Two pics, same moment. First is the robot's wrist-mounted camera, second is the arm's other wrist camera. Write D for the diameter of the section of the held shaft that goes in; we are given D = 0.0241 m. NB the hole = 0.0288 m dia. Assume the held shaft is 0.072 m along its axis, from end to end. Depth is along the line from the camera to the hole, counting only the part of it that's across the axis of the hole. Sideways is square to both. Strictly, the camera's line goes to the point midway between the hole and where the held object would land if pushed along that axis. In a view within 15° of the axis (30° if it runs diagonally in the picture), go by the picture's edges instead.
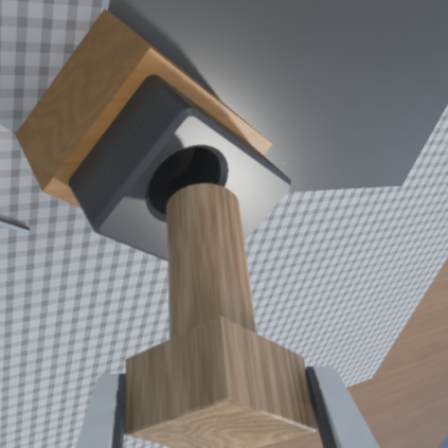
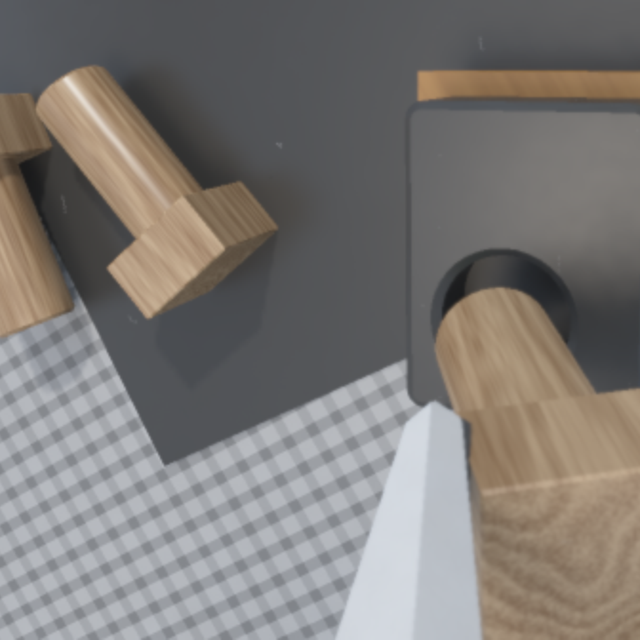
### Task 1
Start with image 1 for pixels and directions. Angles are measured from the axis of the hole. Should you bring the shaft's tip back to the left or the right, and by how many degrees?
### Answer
The left, 26.9°
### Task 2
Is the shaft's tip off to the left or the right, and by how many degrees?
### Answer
The right, 26.9°
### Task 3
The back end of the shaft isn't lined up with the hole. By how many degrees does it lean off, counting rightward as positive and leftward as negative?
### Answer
-26.9°
